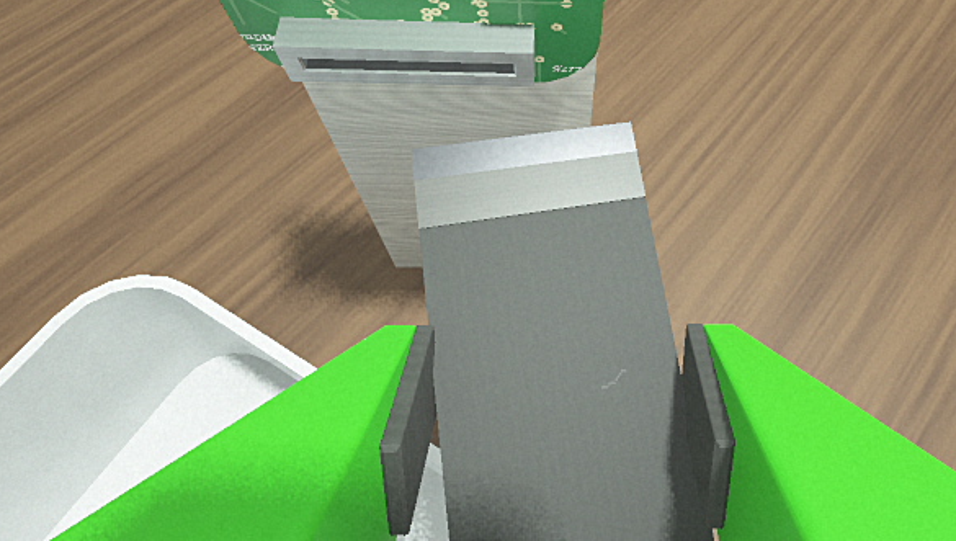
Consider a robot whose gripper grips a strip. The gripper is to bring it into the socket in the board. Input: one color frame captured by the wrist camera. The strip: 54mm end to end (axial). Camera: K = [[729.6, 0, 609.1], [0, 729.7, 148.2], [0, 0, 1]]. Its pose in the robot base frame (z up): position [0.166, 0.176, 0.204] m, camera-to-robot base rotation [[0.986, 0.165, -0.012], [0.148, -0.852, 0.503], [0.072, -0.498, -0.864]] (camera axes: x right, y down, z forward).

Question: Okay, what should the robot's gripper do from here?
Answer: Tilt the strip's rear end 11° to the left and 9° nearer to the camera, pivoting on its tip. Move the strip 15.5 mm to the left and 7.0 mm further from the camera. Then slide it straight in.
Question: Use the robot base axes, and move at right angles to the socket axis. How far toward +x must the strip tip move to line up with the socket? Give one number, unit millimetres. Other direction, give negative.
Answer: -16.2
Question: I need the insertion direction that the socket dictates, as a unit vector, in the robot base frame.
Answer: [-0.17, 0.99, 0.00]
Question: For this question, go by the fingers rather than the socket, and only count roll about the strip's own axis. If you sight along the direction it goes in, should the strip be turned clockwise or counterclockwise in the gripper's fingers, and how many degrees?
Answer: Counterclockwise, 3 degrees
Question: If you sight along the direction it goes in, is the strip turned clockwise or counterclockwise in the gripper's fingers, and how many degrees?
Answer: Clockwise, 3 degrees
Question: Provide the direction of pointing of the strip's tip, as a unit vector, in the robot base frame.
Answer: [-0.33, 0.93, 0.18]
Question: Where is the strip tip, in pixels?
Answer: (523, 136)
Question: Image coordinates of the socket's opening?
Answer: (409, 67)
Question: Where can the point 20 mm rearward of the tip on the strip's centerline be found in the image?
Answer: (547, 295)
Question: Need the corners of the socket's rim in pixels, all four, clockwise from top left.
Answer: (300, 59), (513, 65), (514, 75), (305, 70)
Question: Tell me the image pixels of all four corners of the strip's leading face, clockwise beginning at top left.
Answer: (411, 149), (630, 122), (628, 125), (412, 152)
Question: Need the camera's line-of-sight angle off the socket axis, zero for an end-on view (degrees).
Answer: 55
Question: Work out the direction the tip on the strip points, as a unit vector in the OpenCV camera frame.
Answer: [-0.18, -0.93, 0.32]
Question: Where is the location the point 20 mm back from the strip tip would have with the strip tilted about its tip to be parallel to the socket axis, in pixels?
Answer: (517, 290)
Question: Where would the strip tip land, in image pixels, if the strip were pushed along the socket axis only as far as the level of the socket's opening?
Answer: (527, 50)
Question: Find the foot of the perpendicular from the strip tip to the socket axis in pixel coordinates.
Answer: (397, 152)
